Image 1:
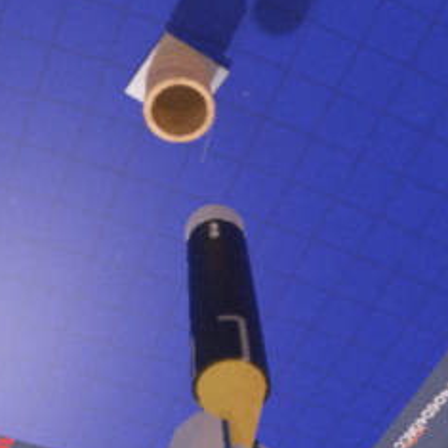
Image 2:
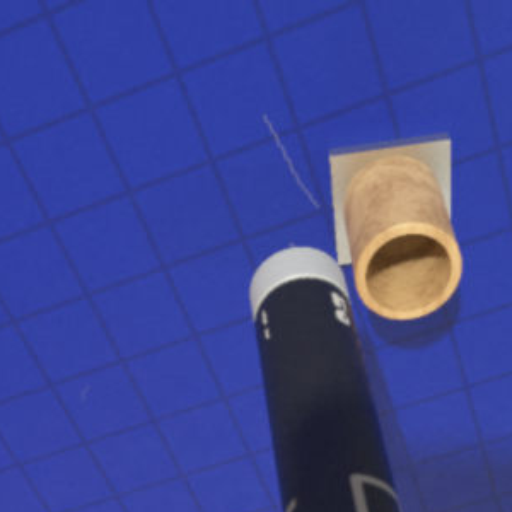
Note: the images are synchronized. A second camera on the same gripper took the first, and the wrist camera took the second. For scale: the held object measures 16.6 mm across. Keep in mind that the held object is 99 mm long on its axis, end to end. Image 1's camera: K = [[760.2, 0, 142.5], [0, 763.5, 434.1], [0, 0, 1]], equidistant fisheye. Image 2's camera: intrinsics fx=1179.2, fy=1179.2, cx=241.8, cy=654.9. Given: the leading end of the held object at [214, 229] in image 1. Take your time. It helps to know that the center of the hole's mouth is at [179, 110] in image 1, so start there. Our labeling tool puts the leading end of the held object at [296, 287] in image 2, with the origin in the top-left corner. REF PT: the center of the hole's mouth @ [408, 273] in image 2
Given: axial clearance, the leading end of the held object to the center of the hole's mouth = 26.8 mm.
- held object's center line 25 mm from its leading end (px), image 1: [219, 272]
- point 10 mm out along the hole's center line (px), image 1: [180, 122]
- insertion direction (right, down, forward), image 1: [0.01, -0.71, 0.71]
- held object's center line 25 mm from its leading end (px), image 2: [314, 375]
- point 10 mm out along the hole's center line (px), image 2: [415, 301]
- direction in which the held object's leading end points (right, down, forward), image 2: [-0.08, -0.76, 0.64]
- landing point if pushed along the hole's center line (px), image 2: [288, 211]
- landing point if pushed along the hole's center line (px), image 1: [209, 187]

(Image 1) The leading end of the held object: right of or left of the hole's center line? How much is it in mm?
6 mm right

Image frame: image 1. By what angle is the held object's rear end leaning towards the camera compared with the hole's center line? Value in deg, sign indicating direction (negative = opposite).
3

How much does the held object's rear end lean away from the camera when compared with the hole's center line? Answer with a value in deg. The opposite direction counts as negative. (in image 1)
-3

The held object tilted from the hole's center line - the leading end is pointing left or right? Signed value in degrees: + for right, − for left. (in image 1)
1

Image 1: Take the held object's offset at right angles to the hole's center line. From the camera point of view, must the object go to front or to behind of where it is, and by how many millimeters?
To front, 27 mm

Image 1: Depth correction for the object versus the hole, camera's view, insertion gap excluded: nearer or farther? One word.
nearer

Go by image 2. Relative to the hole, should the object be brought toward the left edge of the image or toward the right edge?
It should be brought toward the right edge.
